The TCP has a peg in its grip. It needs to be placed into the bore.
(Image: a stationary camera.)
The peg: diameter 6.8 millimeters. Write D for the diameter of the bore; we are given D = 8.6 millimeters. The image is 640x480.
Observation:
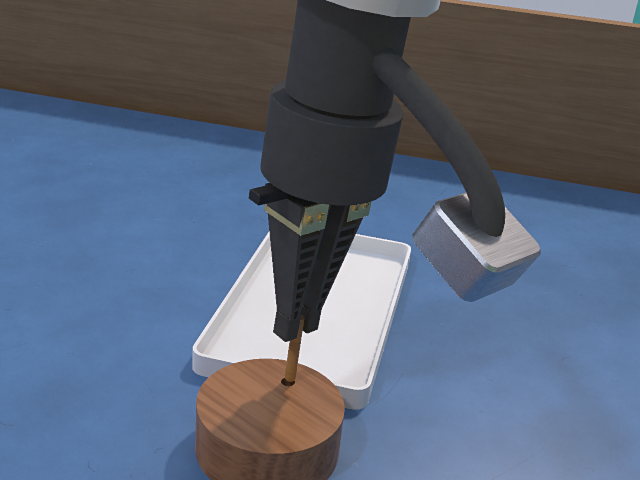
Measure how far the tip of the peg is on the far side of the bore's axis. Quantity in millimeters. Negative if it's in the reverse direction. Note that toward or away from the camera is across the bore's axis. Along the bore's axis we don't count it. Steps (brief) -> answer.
Lower end at x=289, y=380, bore at x=287, y=381
Gap along the axis ≈ 0.2 mm
Pushed straight in, it lands at x=289, y=381
Its miss has a component of 1.0 px away from the camera
Scale that way ≈ 1.01 px/mm
Offset = 1.0 / 1.01 = 1.0 mm
So: 1.0
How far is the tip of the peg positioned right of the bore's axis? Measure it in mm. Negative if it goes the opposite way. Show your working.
Lower end at x=289, y=380, bore at x=287, y=381
Gap along the axis ≈ 0.2 mm
Pushed straight in, it lands at x=289, y=381
Its miss has a component of 1.6 px right
Scale that way ≈ 1.65 px/mm
Offset = 1.6 / 1.65 = 1.0 mm
So: 1.0
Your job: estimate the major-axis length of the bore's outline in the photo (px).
14
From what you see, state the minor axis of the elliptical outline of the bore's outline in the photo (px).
9
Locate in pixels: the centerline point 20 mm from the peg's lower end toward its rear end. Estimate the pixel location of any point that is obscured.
x=293, y=353
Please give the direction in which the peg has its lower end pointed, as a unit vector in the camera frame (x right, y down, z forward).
[-0.13, 0.90, 0.42]
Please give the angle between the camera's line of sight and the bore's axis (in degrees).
53
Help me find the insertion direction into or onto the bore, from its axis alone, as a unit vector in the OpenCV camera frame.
[-0.08, 0.88, 0.46]
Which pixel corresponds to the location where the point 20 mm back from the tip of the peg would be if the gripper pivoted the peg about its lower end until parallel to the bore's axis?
x=292, y=353
